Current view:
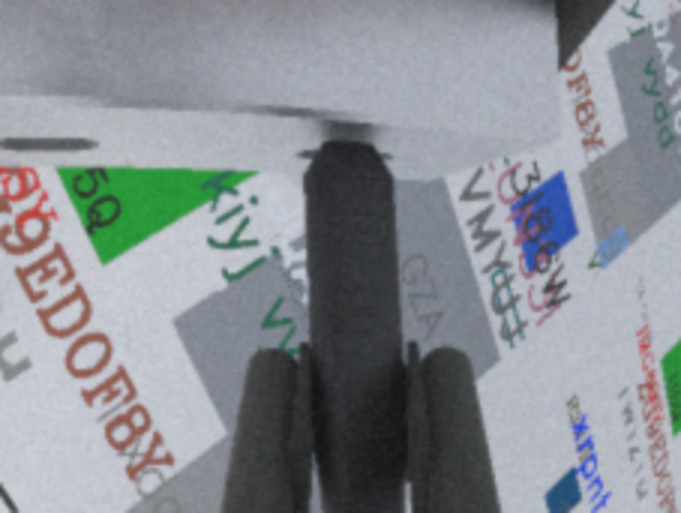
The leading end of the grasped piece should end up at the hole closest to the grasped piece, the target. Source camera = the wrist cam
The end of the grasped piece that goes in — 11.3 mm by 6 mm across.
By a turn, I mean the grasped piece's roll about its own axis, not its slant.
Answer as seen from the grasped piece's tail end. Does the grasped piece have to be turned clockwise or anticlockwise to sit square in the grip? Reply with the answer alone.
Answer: Anticlockwise
